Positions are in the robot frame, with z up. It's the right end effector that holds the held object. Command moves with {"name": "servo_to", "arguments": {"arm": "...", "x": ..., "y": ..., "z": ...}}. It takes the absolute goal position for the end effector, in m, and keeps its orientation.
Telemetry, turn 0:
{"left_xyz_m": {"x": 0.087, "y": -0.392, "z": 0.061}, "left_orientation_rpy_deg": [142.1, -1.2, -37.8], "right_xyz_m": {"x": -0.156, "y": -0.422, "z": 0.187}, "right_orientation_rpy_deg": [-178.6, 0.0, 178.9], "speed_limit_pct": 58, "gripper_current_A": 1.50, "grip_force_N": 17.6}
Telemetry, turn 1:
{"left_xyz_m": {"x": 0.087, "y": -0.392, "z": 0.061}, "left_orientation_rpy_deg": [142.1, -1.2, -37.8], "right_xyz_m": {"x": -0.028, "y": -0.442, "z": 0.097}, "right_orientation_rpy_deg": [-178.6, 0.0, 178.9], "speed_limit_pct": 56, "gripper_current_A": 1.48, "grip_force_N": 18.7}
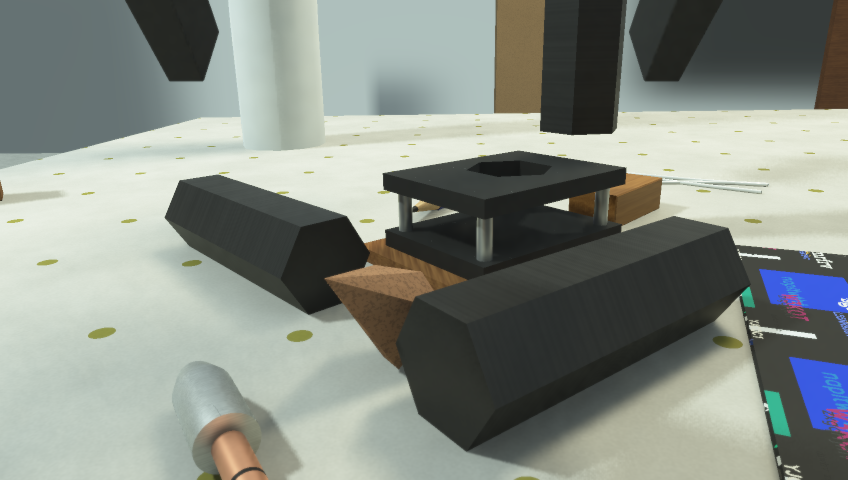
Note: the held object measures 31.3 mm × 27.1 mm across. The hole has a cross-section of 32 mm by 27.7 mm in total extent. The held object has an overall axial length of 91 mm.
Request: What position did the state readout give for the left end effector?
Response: {"x": 0.087, "y": -0.392, "z": 0.061}
